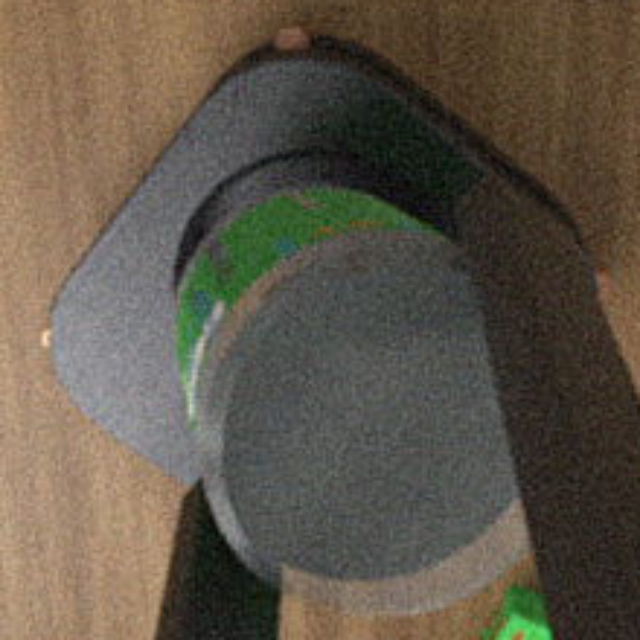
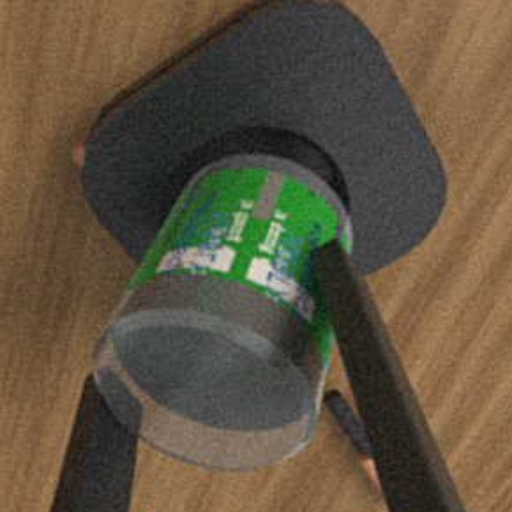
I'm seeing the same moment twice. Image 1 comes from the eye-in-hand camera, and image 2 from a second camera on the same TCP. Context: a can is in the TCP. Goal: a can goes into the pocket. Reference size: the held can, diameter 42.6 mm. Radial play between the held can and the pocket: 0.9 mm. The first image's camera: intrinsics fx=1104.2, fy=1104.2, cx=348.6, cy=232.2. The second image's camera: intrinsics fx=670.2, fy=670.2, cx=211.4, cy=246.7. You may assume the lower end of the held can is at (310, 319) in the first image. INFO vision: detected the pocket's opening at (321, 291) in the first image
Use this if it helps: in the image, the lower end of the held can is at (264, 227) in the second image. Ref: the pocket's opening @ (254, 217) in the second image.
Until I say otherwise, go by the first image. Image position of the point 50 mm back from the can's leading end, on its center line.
(389, 424)

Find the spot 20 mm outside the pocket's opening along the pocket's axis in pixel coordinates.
(308, 351)

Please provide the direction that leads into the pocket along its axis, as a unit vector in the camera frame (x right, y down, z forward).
[0.07, -0.38, 0.92]

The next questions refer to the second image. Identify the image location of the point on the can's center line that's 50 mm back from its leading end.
(206, 380)

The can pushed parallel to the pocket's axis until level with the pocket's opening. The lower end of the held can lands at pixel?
(260, 213)

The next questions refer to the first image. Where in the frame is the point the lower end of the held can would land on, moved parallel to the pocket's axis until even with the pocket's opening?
(315, 299)

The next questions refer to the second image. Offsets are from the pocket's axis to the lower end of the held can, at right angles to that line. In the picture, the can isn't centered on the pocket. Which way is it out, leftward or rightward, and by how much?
Rightward, 1.7 mm

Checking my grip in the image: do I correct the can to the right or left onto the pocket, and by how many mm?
Left, 1.7 mm

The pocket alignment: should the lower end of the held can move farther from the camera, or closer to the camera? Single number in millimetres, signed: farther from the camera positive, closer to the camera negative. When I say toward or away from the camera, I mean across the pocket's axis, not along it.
+0.6

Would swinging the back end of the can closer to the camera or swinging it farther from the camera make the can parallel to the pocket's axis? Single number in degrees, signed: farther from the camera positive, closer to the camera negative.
-2

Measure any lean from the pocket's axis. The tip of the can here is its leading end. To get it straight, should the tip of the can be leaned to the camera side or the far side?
Lean it 2° to the far side.

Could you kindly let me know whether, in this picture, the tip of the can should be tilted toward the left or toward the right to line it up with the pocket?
The tip should be tilted toward the left.
